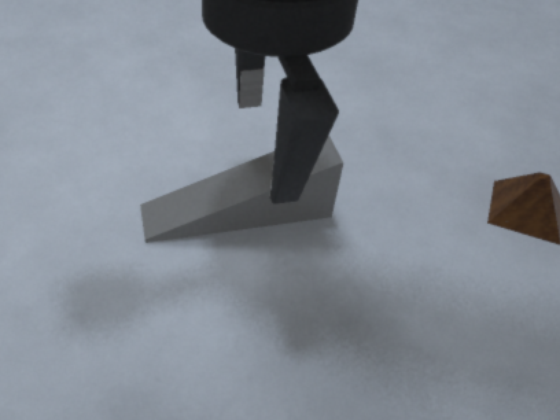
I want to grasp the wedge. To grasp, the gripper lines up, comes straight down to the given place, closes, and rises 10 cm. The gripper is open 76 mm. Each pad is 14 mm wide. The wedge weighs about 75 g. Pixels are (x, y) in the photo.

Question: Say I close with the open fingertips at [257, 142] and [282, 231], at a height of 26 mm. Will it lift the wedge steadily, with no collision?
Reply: Yes
